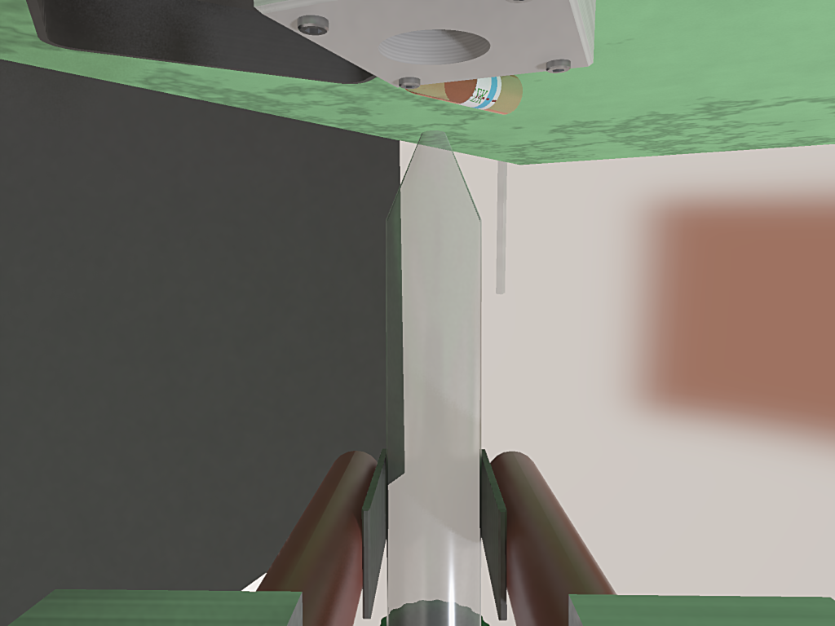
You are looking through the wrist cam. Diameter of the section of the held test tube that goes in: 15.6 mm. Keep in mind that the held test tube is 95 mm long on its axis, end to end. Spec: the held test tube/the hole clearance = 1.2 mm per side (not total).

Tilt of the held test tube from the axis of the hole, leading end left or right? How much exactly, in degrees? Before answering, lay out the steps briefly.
Leading end at [433, 134]
50 mm back along its center line: [433, 441]
If it were straight, that would be at [435, 427]
The difference has a component of 1.3 px left
At about 5.86 px/mm, that's 1.3 / 5.86 = 0.2 mm
Its tail end leans asin(0.2 / 50) = 0° that way
=> 0°

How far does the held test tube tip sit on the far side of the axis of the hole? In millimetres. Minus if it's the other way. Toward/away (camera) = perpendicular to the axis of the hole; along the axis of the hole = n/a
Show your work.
Leading end at [433, 134], hole at [434, 49]
Gap along the axis ≈ 13.6 mm
Pushed straight in, it lands at [432, 44]
Its miss has a component of 4.8 px towards the camera
Scale that way ≈ 2.0 px/mm
Offset = 4.8 / 2.0 = 2.4 mm
=> -2.4

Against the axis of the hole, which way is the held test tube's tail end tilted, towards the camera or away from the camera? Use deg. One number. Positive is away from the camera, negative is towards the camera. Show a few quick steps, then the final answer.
If it were straight, the held test tube would be seen about 81° from end-on
It's seen about 73° from end-on
Its tail end leans 81 - 73 = 8° towards the camera, so its leading end points away from the camera
=> -8

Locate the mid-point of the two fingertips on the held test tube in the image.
[433, 488]

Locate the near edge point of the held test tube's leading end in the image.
[433, 130]

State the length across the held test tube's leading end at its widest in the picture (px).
24

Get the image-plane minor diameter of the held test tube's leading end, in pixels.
7

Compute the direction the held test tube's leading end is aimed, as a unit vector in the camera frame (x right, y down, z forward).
[0.00, -1.00, -0.03]

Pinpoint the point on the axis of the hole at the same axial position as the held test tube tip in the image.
[434, 136]
